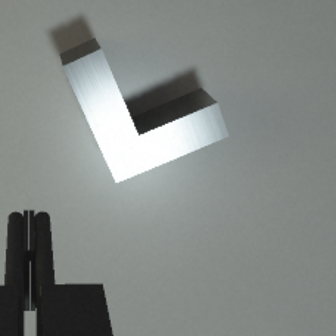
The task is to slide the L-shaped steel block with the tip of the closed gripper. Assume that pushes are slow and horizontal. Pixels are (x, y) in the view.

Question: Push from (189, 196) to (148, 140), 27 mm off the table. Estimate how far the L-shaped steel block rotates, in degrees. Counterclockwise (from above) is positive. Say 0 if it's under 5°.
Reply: 0
